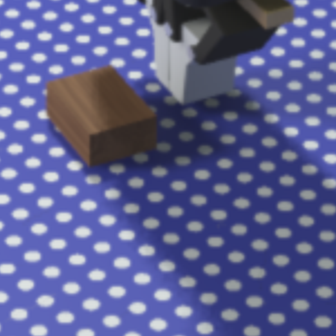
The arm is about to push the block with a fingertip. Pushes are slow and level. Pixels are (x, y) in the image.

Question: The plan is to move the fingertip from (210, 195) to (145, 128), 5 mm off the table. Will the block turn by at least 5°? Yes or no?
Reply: Yes
